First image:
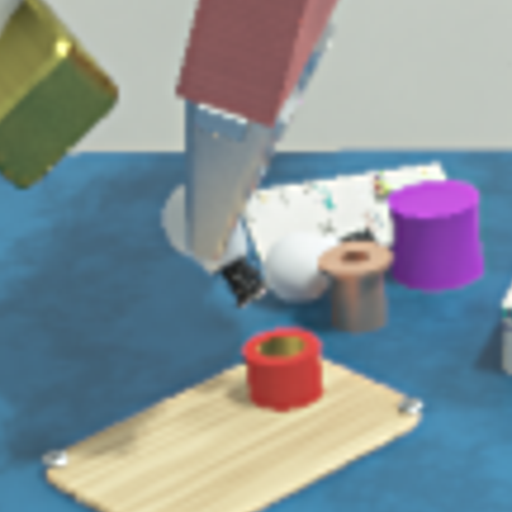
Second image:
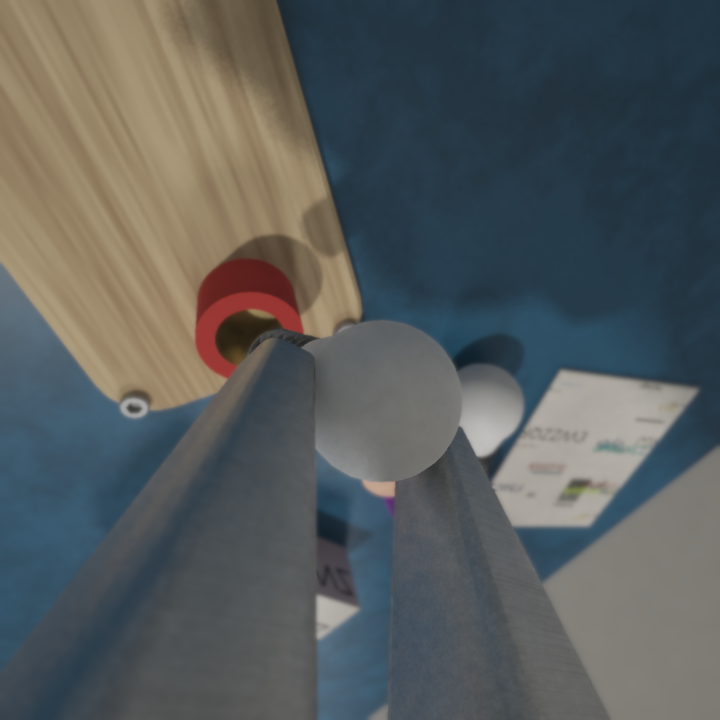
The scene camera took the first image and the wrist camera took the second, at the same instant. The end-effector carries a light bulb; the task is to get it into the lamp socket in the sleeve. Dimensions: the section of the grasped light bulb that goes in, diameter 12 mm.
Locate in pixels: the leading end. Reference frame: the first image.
[254, 298]
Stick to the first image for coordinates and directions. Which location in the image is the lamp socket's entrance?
[281, 347]
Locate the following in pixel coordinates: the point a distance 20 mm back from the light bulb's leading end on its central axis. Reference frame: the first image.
[213, 235]
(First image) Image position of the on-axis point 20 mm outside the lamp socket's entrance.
[274, 280]
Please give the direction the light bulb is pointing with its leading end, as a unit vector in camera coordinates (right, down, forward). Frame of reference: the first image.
[0.54, 0.83, 0.15]
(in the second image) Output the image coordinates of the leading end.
[274, 362]
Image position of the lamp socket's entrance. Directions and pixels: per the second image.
[250, 339]
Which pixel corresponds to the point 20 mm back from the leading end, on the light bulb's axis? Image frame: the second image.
[354, 391]
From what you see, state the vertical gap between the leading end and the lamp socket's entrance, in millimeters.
14.7 mm
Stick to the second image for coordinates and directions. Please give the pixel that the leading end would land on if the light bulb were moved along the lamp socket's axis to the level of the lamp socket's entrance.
[267, 317]
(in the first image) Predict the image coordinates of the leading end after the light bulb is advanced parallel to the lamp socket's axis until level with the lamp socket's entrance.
[260, 346]
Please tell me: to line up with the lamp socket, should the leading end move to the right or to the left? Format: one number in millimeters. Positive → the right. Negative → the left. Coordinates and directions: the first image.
5.7
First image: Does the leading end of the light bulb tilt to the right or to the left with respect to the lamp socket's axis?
Right
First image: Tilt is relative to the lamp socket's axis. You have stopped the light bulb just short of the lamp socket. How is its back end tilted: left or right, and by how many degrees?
Left, 27°
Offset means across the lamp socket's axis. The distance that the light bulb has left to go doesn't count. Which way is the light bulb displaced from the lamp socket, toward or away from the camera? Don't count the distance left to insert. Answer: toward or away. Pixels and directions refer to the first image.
away
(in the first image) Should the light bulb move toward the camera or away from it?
toward
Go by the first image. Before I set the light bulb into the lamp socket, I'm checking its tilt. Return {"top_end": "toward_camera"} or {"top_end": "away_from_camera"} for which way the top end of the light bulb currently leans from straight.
{"top_end": "away_from_camera"}
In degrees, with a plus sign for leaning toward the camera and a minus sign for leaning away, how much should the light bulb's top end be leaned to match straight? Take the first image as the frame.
+23°
